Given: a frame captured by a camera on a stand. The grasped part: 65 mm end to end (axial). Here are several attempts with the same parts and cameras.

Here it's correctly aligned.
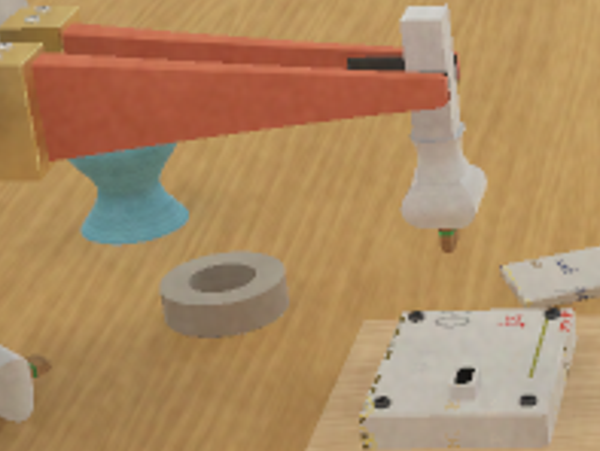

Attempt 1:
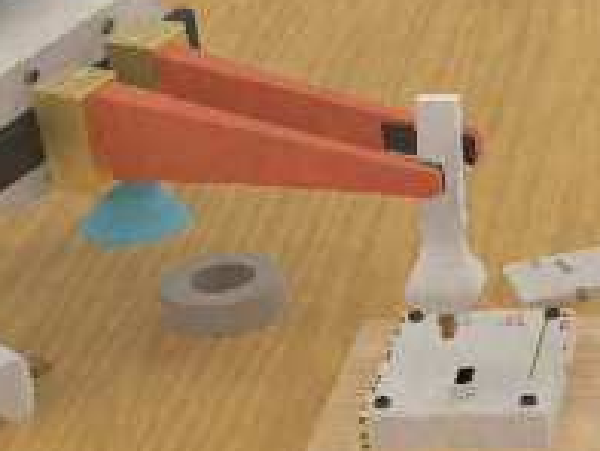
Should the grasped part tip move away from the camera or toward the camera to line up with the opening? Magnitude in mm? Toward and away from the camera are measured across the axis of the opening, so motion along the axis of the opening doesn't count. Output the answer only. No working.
Toward, 0.4 mm

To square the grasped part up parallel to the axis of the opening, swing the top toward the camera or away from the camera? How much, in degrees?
Toward, 12°

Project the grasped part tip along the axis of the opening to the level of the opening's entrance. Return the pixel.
(452, 376)

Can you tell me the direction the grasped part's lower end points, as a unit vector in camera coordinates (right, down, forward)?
[0.03, 0.98, 0.21]

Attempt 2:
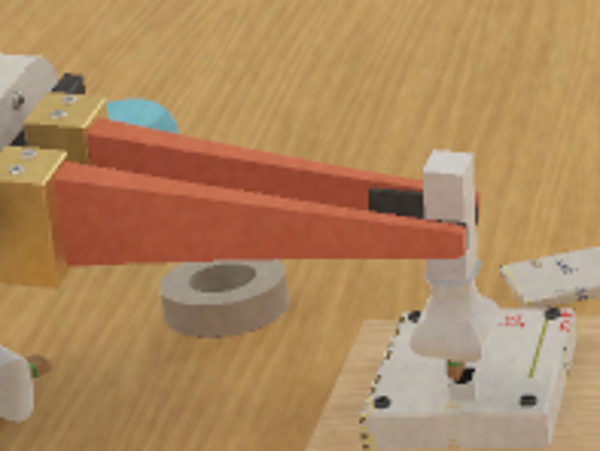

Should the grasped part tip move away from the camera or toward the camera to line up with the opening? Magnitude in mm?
Away, 6.6 mm

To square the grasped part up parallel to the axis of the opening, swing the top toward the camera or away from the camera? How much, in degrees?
Away, 8°

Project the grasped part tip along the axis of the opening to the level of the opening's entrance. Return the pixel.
(458, 387)

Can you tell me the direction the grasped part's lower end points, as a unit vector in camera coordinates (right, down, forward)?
[0.00, 0.85, 0.53]

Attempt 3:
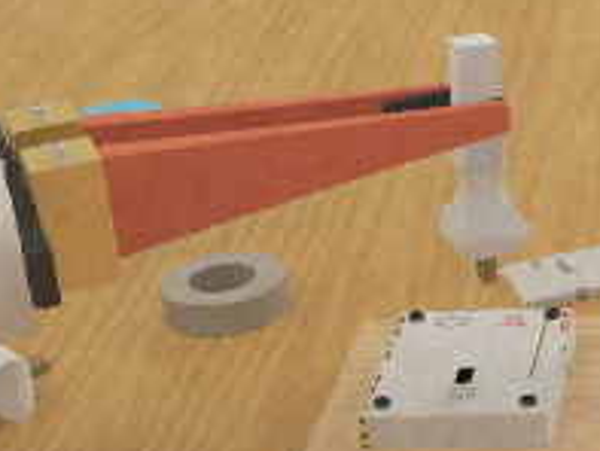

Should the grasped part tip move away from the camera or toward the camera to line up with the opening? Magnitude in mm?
Away, 3.3 mm

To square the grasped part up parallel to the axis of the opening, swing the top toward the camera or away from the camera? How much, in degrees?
Toward, 5°

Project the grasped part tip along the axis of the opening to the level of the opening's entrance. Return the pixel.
(497, 377)

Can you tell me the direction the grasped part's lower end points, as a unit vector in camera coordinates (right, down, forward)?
[0.04, 0.95, 0.32]

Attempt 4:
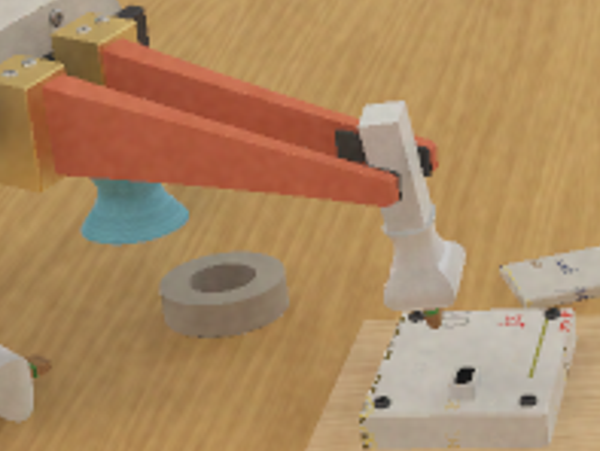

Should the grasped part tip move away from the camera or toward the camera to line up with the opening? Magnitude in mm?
Toward, 2.5 mm

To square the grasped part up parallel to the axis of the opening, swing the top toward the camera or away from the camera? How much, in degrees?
Away, 7°

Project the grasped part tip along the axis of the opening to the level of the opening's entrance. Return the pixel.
(442, 373)

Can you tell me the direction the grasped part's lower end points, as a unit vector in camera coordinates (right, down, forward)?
[0.18, 0.83, 0.53]

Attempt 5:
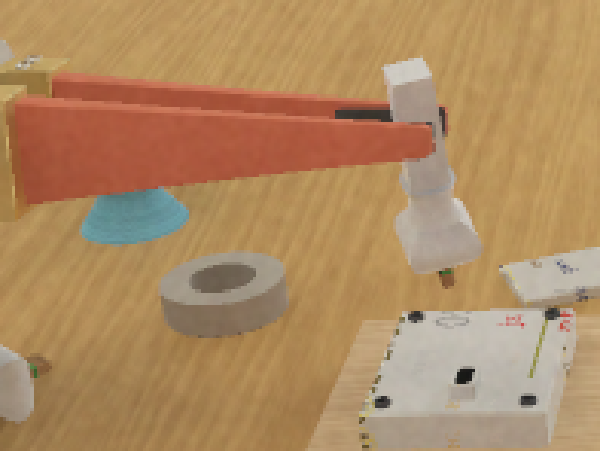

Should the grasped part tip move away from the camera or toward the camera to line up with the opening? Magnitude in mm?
Toward, 0.4 mm

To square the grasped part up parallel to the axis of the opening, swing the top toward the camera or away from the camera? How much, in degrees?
Away, 10°

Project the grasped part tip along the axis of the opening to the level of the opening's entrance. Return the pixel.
(457, 375)

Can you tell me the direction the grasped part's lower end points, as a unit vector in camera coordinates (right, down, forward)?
[0.11, 0.82, 0.56]

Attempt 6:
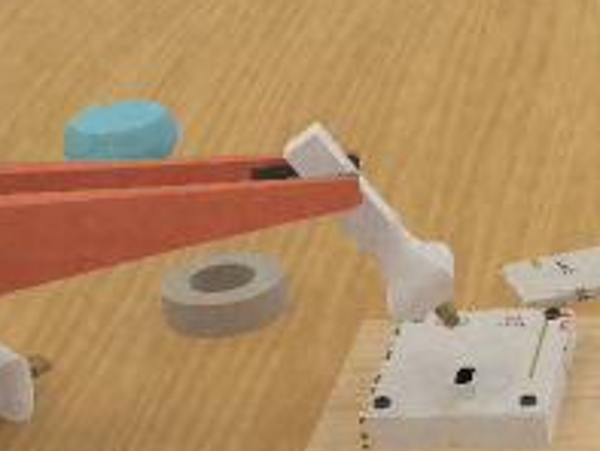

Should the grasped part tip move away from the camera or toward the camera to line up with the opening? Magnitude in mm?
Toward, 1.2 mm

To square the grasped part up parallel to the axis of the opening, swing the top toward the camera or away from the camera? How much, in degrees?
Toward, 6°

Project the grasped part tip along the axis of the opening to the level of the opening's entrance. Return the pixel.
(460, 373)

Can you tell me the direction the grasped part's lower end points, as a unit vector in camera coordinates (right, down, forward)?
[0.60, 0.74, 0.30]

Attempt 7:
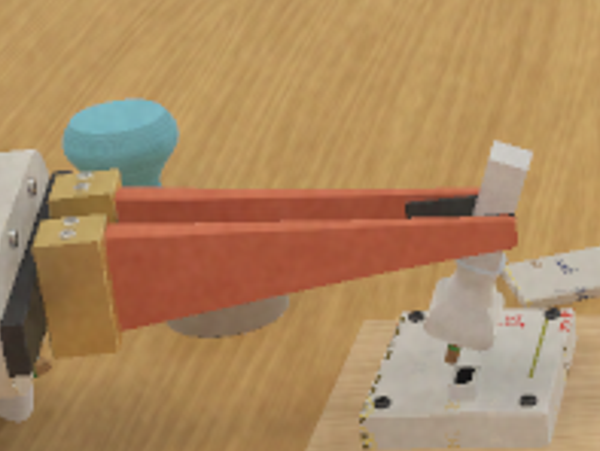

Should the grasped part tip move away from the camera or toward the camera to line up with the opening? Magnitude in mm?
Toward, 8.4 mm

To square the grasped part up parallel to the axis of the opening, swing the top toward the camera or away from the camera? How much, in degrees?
Away, 8°

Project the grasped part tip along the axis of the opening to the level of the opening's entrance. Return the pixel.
(451, 362)

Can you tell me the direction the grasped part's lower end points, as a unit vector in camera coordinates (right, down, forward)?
[-0.27, 0.84, 0.48]
